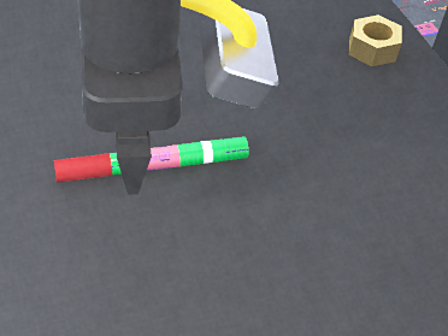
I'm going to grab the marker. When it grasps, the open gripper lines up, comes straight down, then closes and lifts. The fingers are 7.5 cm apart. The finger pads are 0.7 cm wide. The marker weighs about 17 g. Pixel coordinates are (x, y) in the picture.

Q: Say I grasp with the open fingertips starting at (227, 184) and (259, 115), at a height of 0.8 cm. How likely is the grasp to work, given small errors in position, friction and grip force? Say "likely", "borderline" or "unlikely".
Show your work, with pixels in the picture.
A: Way in: clear.
The fingers overlap it by 0.8 cm from their tips.
They only catch its edge, so the first finger pushes it aside.
Answer: unlikely
